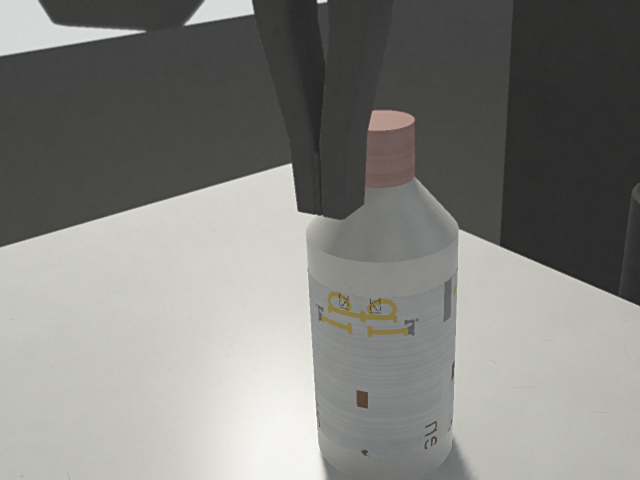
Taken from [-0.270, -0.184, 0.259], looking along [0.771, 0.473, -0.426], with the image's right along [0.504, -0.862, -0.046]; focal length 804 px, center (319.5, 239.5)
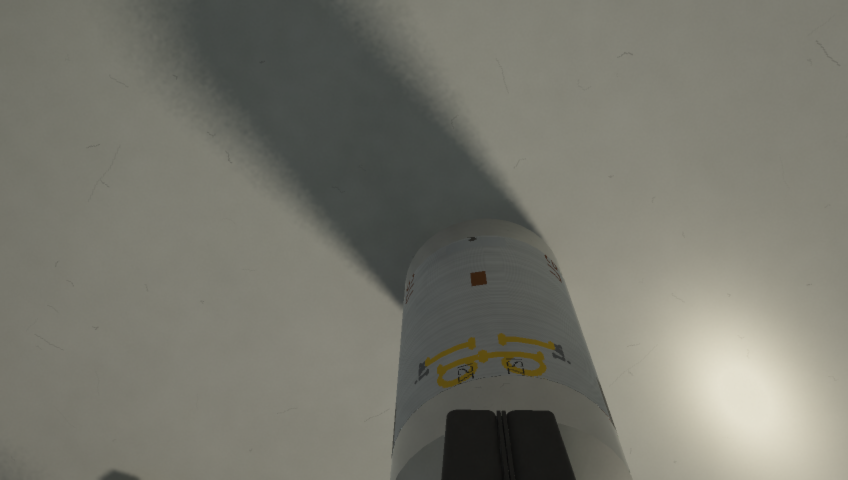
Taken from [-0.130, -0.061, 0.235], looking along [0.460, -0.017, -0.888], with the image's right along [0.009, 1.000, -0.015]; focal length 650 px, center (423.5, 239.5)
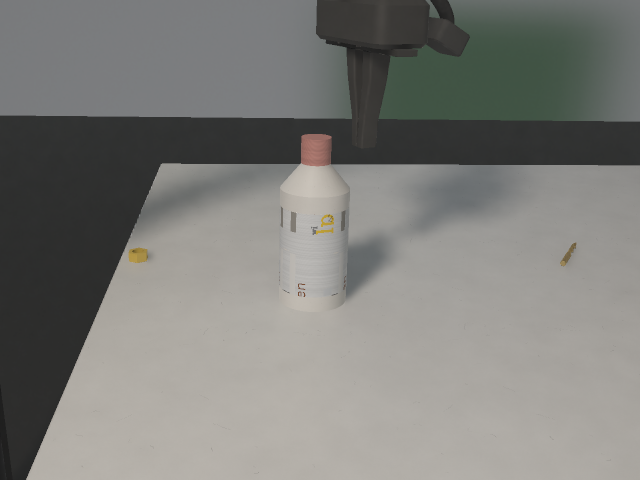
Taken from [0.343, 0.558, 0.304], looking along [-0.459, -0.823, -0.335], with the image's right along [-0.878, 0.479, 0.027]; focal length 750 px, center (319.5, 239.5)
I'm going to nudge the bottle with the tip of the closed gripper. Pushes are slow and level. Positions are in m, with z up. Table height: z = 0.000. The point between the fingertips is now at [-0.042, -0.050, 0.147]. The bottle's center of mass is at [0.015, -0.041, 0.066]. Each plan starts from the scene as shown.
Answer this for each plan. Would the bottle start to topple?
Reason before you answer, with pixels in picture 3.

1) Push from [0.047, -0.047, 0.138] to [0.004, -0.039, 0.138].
Center of mass: [314, 235]
Path: [282, 164] to [327, 161]
The push is 0.138 m up, and the edge of the base is 0.033 m past the center of mass.
Tipping takes table friction over about 0.2, and most tables have more.
Answer: Yes.

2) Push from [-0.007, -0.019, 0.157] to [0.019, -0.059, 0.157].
Center of mass: [314, 235]
Path: [349, 145] to [304, 138]
The push is 0.157 m up, and the edge of the base is 0.033 m past the center of mass.
Tipping takes table friction over about 0.2, and most tables have more.
Answer: Yes.
